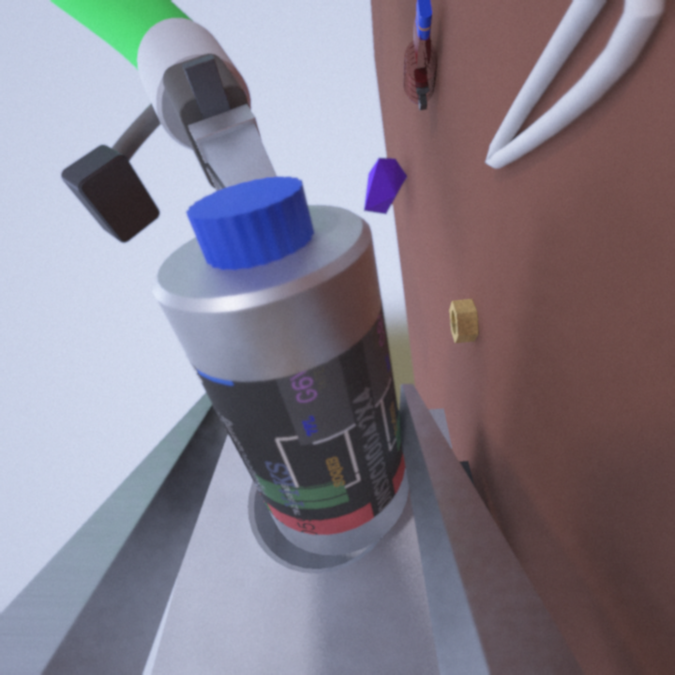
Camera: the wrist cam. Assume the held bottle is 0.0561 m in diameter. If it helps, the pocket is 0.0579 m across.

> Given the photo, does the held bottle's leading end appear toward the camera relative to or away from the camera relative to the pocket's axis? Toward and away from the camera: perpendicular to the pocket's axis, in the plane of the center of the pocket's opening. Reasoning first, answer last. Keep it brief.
Leading end at (339, 486), pocket at (320, 490)
Gap along the axis ≈ 3.9 mm
Pushed straight in, it lands at (340, 490)
Its miss has a component of 7.8 px toward the camera
Scale that way ≈ 2.28 px/mm
Offset = 7.8 / 2.28 = 3.4 mm
Final answer: Toward
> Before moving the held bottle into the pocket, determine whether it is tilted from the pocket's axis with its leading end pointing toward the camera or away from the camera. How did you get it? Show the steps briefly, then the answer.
Leading end at (339, 486)
50 mm back along its center line: (310, 398)
If it were straight, that would be at (316, 412)
The difference has a component of 15.8 px away from the camera
At about 2.42 px/mm, that's 15.8 / 2.42 = 6.5 mm
Its back end leans asin(6.5 / 50) = 7° that way, so its leading end points toward the camera
Final answer: Toward
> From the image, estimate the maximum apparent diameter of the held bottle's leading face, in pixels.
131 px
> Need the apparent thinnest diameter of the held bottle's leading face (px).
113 px
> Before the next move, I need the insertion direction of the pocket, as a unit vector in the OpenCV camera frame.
[0.15, 0.72, 0.68]
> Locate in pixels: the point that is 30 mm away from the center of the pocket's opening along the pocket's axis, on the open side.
(306, 452)
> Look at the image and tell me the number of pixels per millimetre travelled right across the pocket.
2.5
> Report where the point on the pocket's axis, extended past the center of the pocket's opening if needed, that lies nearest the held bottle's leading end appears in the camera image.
(319, 485)
